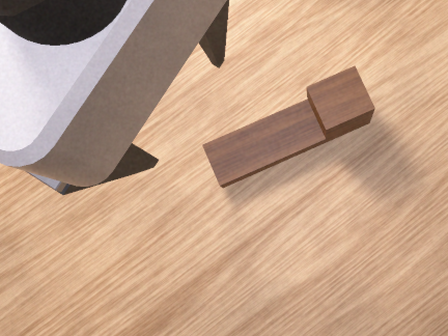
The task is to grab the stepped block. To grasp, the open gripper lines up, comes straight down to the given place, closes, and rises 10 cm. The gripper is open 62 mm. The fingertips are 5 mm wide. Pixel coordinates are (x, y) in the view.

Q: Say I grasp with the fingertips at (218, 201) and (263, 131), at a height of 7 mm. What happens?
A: A finger hits the stepped block on the way in.
